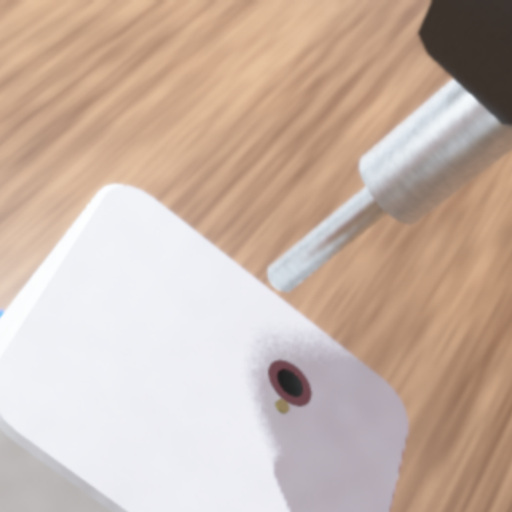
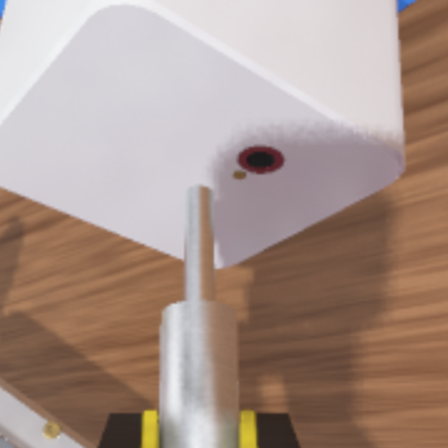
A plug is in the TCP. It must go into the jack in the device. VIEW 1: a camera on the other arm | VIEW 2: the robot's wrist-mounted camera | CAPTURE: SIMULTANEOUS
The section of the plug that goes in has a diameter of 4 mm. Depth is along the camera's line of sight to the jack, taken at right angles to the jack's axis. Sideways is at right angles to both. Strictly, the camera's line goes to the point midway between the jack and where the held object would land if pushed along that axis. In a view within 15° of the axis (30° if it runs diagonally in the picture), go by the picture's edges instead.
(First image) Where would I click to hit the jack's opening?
[289, 383]
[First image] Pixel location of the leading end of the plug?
[276, 280]
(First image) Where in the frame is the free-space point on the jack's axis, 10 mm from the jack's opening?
[342, 340]
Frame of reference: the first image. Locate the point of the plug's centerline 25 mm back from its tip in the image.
[441, 147]
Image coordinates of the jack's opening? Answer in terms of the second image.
[260, 160]
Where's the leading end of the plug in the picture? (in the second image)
[199, 189]
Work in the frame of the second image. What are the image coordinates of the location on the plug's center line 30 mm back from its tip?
[199, 409]
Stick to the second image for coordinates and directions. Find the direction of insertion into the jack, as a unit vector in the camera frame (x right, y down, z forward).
[0.07, -0.91, 0.41]
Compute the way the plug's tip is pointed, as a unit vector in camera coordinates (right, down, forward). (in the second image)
[0.00, -0.92, 0.38]
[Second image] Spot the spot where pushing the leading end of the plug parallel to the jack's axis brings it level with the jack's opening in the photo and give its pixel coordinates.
[204, 126]
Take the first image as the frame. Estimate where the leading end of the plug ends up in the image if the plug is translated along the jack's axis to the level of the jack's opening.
[225, 329]
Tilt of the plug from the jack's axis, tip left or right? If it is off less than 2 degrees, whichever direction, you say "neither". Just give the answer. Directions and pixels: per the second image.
left
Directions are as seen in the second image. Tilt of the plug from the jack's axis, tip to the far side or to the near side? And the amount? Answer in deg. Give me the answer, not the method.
near side, 2 degrees
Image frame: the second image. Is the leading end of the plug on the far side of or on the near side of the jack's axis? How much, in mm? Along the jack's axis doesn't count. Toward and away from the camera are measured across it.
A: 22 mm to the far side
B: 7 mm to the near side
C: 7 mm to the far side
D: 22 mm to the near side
B
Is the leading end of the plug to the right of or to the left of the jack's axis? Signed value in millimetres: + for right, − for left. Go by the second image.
-8
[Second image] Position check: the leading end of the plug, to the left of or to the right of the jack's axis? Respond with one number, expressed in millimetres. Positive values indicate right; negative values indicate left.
-8
